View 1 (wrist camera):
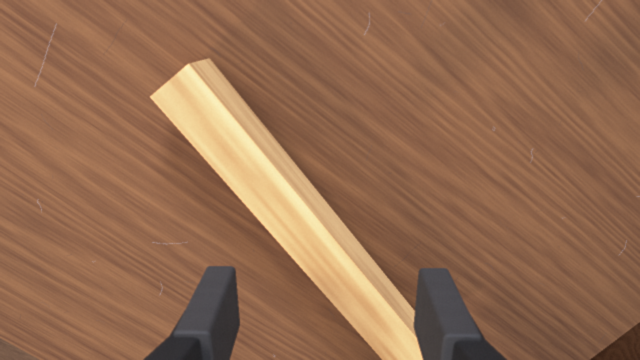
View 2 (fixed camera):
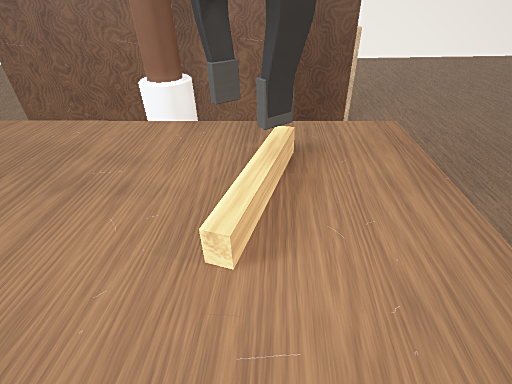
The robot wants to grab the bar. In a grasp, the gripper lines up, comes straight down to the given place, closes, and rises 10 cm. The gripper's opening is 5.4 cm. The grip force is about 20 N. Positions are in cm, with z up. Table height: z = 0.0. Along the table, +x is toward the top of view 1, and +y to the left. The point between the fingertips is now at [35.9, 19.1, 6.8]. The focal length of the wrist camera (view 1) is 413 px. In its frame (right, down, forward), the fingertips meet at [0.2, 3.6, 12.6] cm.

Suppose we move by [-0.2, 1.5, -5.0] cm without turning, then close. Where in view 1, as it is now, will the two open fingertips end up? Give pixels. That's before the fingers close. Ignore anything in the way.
[228, 227] and [356, 228]

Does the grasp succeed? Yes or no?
Yes
